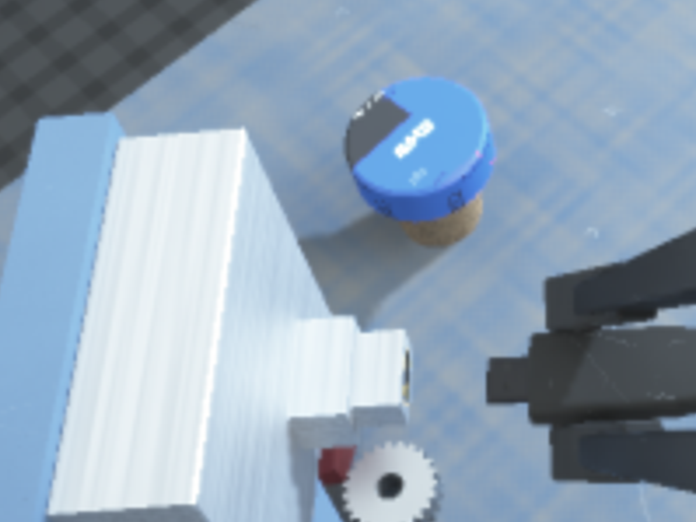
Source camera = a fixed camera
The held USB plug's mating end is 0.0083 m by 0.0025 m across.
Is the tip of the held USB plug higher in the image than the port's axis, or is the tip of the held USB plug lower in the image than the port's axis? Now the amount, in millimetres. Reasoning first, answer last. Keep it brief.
Tip at [487, 381], port at [406, 376]
Gap along the axis ≈ 12.6 mm
Pushed straight in, it lands at [411, 387]
Its miss has a component of 11.2 px toward the bottom of the picture
Scale that way ≈ 6.3 px/mm
Offset = 11.2 / 6.3 = 1.8 mm
Answer: 1.8 mm lower
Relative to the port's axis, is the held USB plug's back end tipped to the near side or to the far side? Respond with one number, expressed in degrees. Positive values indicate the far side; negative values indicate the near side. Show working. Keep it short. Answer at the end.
If it were straight, the held USB plug would be seen about 81° from end-on
It's seen about 82° from end-on
Its back end leans 82 - 81 = 1° to the far side, so its tip points to the near side
Answer: +1
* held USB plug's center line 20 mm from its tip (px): [609, 374]
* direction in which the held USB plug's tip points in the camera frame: [-1.00, 0.06, 0.03]
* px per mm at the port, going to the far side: 1.2
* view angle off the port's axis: 79°
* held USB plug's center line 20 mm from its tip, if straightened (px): [609, 372]
